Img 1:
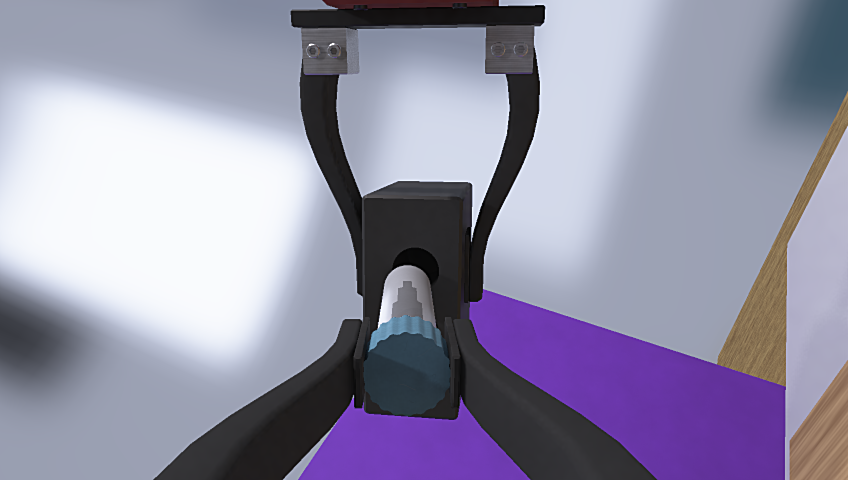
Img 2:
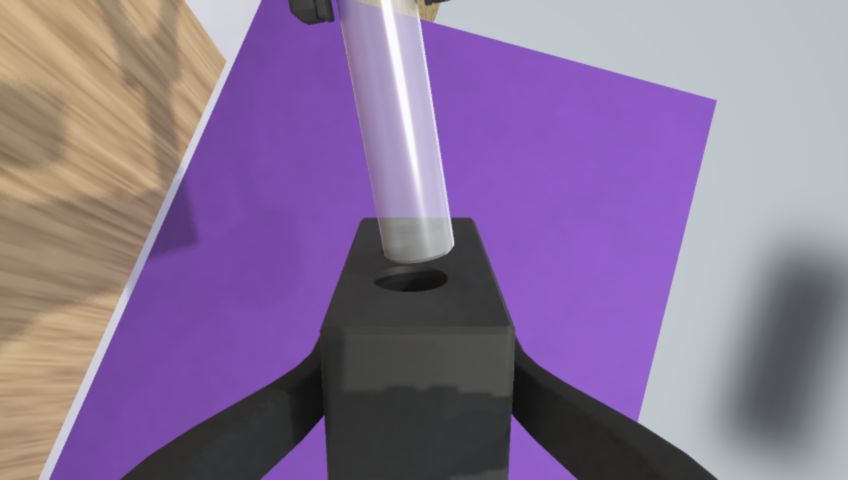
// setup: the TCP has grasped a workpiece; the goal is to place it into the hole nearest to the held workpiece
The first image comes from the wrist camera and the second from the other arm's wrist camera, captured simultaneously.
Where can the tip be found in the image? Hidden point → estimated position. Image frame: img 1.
(407, 287)
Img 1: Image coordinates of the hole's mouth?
(415, 270)
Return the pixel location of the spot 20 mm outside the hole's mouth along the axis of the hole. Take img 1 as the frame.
(406, 283)
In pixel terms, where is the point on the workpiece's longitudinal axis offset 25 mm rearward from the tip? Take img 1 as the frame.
(407, 307)
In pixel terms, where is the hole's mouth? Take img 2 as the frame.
(410, 278)
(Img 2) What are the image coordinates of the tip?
(419, 252)
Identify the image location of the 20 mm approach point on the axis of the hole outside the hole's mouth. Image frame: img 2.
(409, 195)
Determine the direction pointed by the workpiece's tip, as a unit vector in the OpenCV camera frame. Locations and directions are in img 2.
[0.16, 0.95, 0.27]
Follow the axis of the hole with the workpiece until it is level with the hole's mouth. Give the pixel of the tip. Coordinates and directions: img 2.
(419, 270)
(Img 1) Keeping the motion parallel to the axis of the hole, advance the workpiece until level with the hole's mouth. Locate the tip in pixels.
(409, 284)
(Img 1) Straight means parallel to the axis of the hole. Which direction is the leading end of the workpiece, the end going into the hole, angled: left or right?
left
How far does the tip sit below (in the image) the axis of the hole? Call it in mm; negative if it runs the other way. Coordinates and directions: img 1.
5.3
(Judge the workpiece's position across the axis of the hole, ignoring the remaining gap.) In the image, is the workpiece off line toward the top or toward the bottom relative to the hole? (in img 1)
Toward the bottom
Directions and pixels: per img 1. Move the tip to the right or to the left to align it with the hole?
Right
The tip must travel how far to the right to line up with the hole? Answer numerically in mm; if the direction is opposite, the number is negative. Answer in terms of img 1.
2.4
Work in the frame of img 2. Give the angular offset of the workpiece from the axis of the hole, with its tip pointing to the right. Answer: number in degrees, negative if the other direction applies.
9
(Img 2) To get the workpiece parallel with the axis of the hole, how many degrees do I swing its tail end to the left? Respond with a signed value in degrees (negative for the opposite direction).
-9
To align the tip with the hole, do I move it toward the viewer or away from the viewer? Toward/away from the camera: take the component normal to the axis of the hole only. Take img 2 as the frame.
Toward
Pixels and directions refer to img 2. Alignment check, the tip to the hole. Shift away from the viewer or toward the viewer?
Toward
